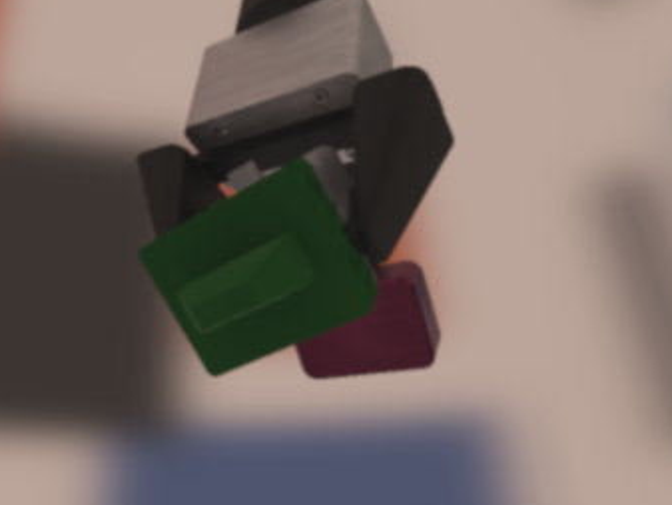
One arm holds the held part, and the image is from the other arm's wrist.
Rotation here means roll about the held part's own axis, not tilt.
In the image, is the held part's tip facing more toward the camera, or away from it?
toward
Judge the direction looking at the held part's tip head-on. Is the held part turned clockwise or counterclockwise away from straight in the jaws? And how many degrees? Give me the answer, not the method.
counterclockwise, 13°
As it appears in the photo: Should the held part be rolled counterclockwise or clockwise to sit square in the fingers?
clockwise
